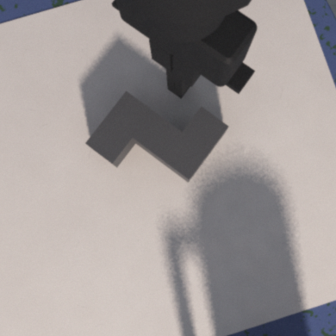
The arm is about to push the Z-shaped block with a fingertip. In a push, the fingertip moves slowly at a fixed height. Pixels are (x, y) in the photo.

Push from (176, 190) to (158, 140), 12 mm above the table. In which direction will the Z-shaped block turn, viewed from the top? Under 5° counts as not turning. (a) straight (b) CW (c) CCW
c
